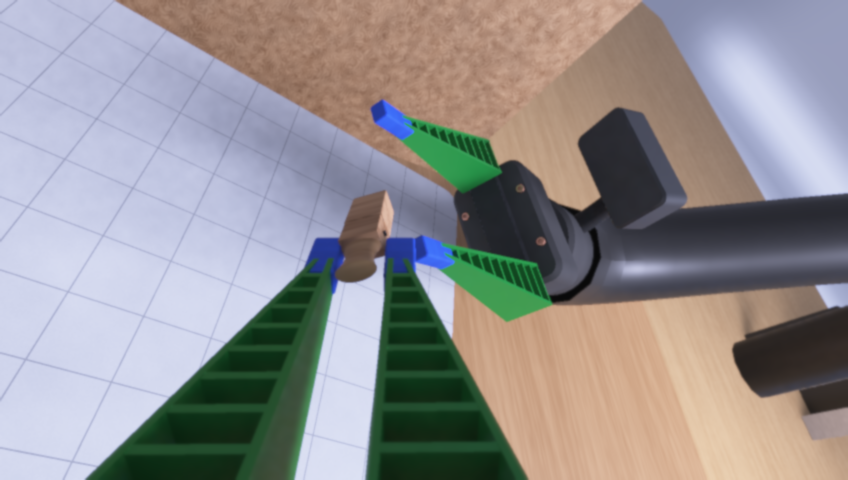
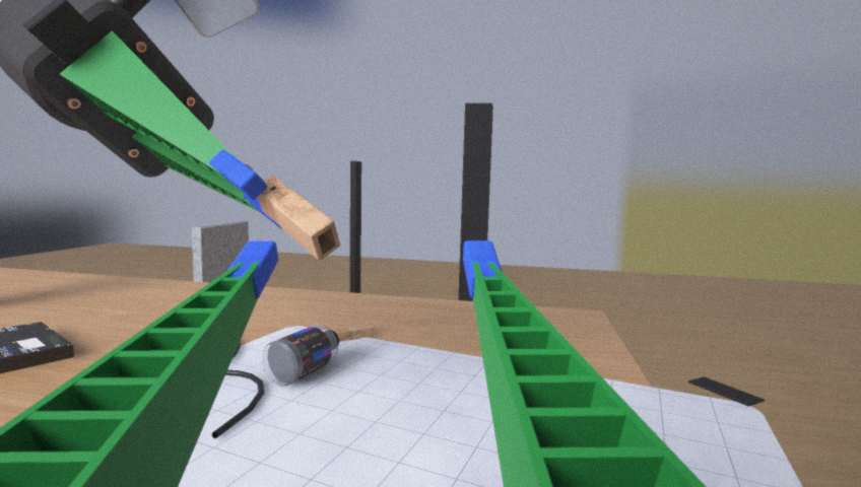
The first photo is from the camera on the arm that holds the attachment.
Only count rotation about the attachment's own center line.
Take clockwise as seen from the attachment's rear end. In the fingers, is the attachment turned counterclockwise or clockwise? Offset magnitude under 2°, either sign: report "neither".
counterclockwise
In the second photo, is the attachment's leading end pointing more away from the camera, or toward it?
toward
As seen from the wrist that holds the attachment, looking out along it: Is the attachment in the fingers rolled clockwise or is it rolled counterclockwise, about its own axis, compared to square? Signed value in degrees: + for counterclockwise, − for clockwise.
17
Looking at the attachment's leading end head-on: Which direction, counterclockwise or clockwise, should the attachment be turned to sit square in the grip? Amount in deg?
counterclockwise, 17°
